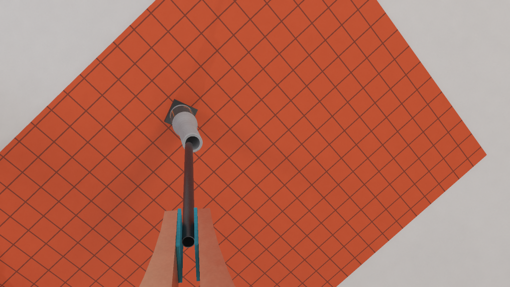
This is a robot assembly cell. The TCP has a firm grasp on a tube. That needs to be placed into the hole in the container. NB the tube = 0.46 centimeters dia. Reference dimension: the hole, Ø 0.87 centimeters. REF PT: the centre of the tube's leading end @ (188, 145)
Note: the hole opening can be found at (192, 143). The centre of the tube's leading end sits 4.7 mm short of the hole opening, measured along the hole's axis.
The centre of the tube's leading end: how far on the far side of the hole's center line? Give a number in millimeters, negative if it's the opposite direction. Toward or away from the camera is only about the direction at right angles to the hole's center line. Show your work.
Leading end at (188, 145), hole at (192, 143)
Gap along the axis ≈ 4.7 mm
Pushed straight in, it lands at (188, 143)
Its miss has a component of 1.5 px closer to the camera
Scale that way ≈ 1.6 px/mm
Offset = 1.5 / 1.6 = 0.9 mm
Answer: -0.9
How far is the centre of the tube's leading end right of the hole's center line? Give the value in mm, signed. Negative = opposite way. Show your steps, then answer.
Leading end at (188, 145), hole at (192, 143)
Gap along the axis ≈ 4.7 mm
Pushed straight in, it lands at (188, 143)
Its miss has a component of 4.4 px left
Scale that way ≈ 1.7 px/mm
Offset = 4.4 / 1.7 = 2.6 mm
Answer: -2.6
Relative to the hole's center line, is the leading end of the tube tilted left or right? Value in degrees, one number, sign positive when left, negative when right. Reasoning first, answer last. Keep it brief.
Leading end at (188, 145)
50 mm back along its center line: (188, 180)
If it were straight, that would be at (201, 178)
The difference has a component of 12.1 px left
At about 2.15 px/mm, that's 12.1 / 2.15 = 5.6 mm
Its rear end leans asin(5.6 / 50) = 6° that way, so its leading end points right
Answer: -6
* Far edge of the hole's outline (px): (195, 149)
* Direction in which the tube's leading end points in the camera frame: [-0.15, -0.33, 0.93]
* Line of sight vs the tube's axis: 19°
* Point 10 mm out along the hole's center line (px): (194, 148)
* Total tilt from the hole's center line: 7°
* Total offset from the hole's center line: 2.7 mm
